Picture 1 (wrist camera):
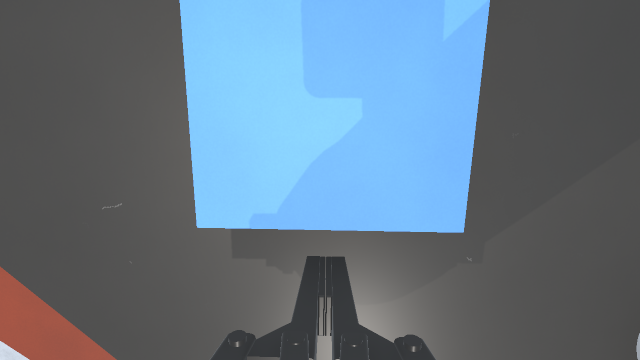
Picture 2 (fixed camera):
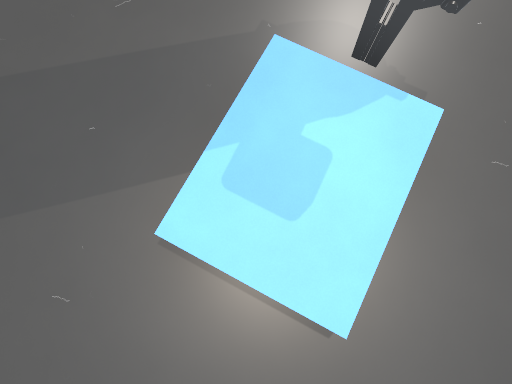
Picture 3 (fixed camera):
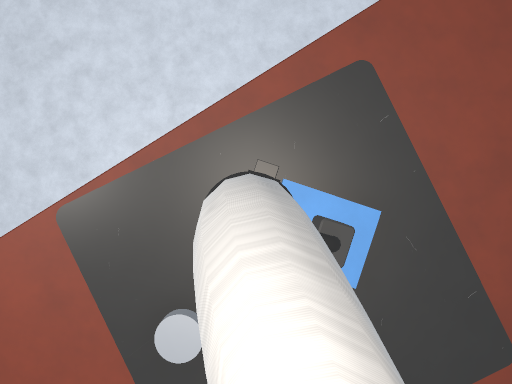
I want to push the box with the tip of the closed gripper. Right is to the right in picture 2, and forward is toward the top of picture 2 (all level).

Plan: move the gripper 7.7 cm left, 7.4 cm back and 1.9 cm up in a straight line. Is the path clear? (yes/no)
no
